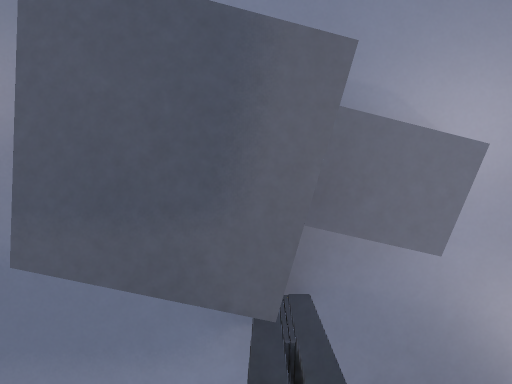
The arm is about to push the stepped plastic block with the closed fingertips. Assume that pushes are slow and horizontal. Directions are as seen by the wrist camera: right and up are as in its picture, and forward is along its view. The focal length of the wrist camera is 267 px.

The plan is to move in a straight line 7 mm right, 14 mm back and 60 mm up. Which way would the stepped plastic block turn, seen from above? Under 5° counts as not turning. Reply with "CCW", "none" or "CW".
CCW

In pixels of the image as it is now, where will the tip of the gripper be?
(306, 162)

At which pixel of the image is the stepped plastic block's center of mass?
(263, 158)

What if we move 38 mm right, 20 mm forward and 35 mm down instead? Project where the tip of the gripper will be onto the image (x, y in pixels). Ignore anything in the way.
(359, 374)
